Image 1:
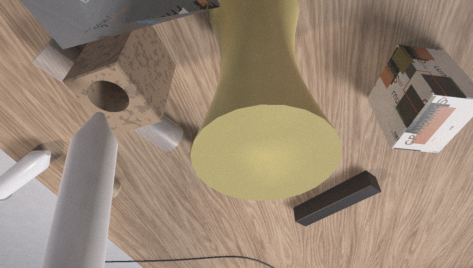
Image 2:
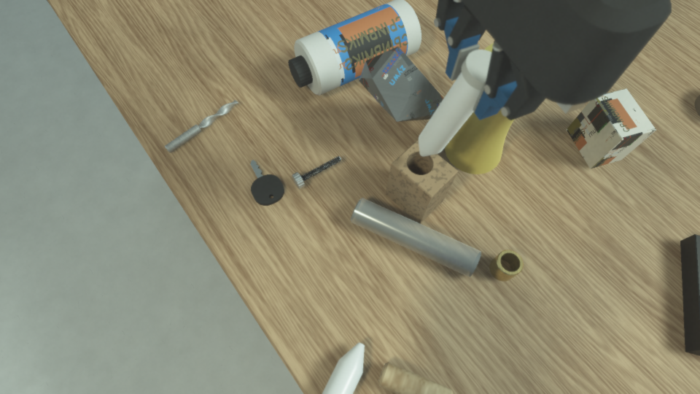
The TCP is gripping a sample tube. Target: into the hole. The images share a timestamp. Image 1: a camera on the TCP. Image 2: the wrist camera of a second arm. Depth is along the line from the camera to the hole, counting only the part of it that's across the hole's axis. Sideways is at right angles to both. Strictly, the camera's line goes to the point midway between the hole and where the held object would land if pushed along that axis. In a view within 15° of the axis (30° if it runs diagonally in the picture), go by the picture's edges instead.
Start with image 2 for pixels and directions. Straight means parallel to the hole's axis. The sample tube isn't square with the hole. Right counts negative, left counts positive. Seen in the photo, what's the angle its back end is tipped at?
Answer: -11°
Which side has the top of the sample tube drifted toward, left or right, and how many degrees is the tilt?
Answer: Right, 11°
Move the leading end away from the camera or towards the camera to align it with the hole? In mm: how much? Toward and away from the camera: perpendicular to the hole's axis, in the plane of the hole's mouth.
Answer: 0 mm
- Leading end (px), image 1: (99, 115)
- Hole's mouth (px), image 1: (108, 97)
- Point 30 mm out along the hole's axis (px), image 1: (87, 141)
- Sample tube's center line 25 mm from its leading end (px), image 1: (91, 159)
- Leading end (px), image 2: (422, 153)
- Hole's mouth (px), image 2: (420, 163)
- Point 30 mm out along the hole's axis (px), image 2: (426, 141)
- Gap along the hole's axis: 14 mm
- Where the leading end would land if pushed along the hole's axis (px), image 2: (419, 162)
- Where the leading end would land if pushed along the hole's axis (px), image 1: (108, 96)
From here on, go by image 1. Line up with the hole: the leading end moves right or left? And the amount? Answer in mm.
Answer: 0 mm
